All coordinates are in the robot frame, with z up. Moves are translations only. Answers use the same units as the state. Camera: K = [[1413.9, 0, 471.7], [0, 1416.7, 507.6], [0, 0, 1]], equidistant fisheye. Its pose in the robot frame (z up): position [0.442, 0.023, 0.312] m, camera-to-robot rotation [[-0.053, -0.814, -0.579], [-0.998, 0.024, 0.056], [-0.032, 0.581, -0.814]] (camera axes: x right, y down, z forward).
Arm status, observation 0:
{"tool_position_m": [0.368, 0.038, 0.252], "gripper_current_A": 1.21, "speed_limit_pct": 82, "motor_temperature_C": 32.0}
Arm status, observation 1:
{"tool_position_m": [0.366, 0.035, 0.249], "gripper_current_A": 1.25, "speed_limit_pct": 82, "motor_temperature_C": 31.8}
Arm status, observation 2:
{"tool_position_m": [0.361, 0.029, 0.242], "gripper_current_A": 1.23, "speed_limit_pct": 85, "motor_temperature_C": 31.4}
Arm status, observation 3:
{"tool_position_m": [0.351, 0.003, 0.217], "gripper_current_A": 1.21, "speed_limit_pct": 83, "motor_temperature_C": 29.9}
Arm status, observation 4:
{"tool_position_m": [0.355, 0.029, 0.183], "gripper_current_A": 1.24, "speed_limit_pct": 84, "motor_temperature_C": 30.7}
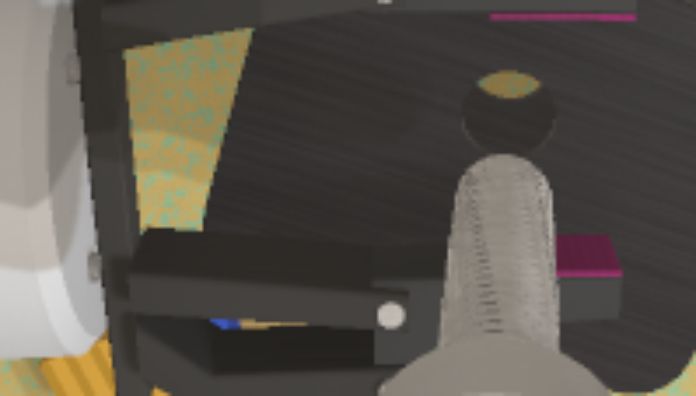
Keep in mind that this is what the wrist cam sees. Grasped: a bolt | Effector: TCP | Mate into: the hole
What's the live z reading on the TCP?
0.183 m

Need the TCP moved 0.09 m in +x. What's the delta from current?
[0.090, 0.000, 0.000]

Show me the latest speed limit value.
84%
